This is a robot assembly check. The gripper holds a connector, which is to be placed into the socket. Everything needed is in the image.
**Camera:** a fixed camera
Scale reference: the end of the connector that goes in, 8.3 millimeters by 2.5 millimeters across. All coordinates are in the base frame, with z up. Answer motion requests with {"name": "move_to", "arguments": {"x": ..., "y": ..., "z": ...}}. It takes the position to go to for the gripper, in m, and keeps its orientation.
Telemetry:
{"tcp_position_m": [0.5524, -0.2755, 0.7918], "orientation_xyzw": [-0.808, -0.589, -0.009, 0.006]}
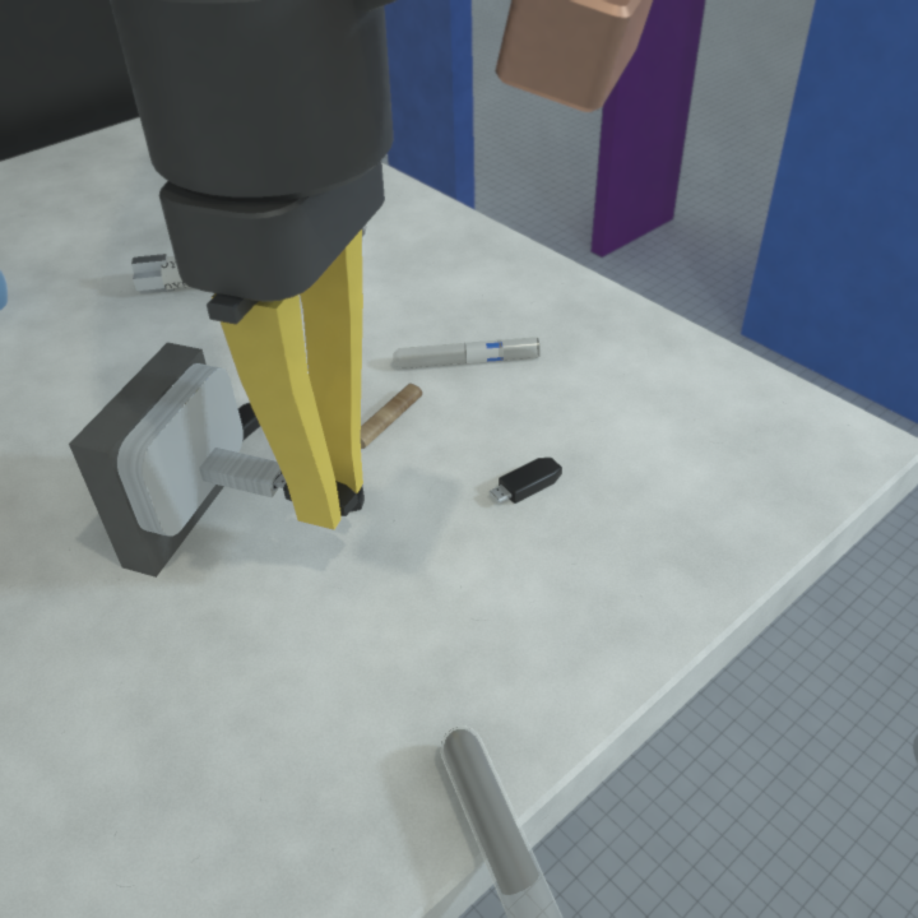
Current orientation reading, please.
[-0.808, -0.589, -0.009, 0.006]
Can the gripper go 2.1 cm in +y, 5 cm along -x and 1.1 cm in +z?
{"name": "move_to", "arguments": {"x": 0.5024, "y": -0.2545, "z": 0.8028}}
